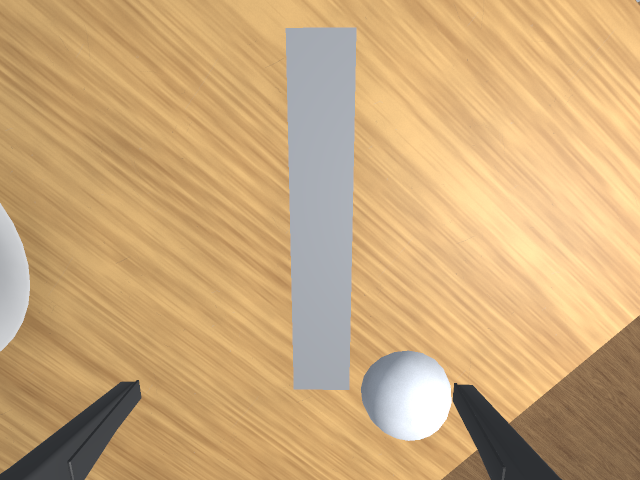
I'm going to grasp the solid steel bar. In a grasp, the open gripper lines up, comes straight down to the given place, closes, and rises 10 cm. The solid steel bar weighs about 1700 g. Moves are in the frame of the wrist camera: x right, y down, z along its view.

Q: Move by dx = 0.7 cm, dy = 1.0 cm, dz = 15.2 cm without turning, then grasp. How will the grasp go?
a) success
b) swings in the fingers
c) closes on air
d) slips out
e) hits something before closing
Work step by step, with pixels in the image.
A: Open fingertips: (252, 316) and (385, 317)
Their height above the table: 1.0 cm
Way in: clear.
The fingers overlap it by 1.0 cm from their tips.
Width at the pads: 4.2 cm
Once gripped, the pads press on it head-on.
Weight: about 1700 g
Center of mass: (321, 227), 7.0 cm horizontally from the middle of where it's gripped
That's more twist than the pads can resist.
Answer: b

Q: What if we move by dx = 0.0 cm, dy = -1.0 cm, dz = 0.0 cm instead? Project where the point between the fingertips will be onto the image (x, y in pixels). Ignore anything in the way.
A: (294, 358)

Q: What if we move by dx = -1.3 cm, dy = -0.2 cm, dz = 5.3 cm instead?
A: (276, 338)

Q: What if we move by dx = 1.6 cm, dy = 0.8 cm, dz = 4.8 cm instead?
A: (336, 363)

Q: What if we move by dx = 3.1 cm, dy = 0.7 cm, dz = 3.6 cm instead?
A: (373, 370)
